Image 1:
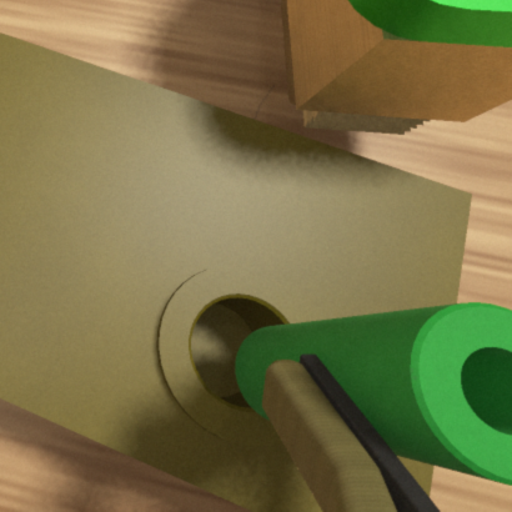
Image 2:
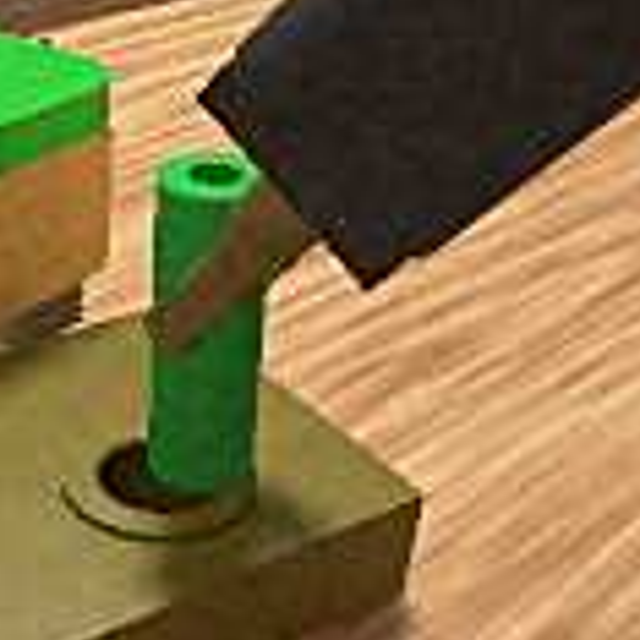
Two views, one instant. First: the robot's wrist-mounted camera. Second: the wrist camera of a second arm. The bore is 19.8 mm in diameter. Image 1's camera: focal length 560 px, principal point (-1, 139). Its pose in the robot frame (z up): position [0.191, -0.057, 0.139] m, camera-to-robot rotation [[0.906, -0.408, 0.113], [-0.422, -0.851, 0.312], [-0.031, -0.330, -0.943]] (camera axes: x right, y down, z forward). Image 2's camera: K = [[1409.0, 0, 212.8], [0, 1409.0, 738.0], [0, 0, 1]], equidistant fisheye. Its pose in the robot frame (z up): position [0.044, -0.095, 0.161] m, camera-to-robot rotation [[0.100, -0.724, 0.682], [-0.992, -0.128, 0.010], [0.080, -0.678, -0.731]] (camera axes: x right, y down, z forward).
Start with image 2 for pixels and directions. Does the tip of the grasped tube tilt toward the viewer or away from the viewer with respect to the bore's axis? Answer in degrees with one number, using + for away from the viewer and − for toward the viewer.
-0.6
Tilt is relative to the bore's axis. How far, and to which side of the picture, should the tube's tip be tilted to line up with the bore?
1.8° to the left
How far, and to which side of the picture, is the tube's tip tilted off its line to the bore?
1.8° to the right
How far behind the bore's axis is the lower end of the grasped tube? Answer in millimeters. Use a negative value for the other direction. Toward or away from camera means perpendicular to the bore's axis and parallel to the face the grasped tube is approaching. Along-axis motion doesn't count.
3.4
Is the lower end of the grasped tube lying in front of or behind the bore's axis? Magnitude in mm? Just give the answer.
Behind, 3.4 mm
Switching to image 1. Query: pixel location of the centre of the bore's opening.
(244, 351)
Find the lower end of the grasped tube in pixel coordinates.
(282, 374)
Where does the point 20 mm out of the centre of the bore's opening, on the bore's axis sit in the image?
(293, 354)
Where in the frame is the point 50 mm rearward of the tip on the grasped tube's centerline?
(492, 389)
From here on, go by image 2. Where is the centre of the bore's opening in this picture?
(159, 473)
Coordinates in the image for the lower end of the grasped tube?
(200, 462)
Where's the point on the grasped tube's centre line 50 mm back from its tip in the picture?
(215, 183)
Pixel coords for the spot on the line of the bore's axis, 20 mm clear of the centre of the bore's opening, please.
(166, 369)
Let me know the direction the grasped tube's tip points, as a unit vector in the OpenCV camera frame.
[-0.05, 0.69, 0.72]
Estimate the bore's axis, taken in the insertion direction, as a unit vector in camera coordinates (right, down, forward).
[-0.08, 0.68, 0.73]
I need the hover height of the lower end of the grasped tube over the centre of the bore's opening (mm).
0.4 mm
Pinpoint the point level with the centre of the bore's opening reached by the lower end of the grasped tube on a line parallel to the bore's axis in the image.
(200, 464)
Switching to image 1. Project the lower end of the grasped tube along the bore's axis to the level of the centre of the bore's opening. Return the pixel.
(281, 374)
